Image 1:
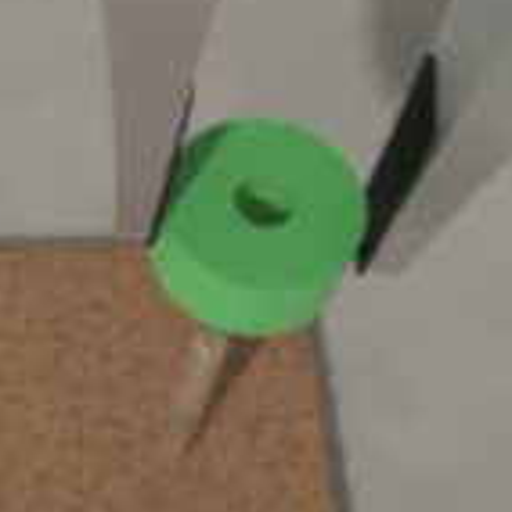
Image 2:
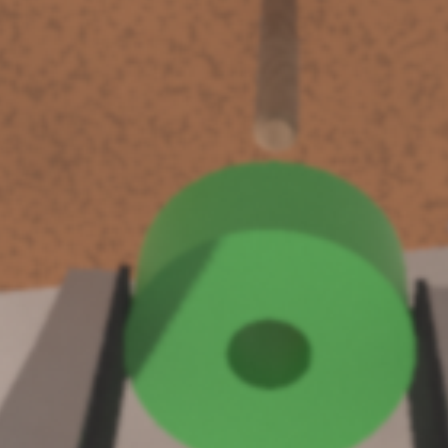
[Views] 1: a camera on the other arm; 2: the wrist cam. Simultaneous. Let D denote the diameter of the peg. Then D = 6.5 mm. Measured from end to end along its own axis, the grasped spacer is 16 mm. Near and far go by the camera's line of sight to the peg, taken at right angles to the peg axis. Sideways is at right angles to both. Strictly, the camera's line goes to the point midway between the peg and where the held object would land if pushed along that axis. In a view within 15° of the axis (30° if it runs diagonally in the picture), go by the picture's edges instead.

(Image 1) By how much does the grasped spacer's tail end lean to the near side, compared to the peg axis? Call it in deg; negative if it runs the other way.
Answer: 0
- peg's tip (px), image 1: (213, 338)
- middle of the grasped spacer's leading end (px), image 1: (246, 249)
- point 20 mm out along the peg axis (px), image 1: (231, 289)
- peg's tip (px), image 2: (276, 134)
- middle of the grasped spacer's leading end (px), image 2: (271, 277)
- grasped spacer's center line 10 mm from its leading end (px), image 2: (270, 324)
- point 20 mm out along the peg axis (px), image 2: (274, 204)
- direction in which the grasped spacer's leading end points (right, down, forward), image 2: [0.01, -0.46, 0.89]
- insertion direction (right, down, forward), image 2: [0.00, -0.46, 0.89]
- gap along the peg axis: 35.9 mm
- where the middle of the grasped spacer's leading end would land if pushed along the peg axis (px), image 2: (275, 139)
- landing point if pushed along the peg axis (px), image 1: (212, 342)
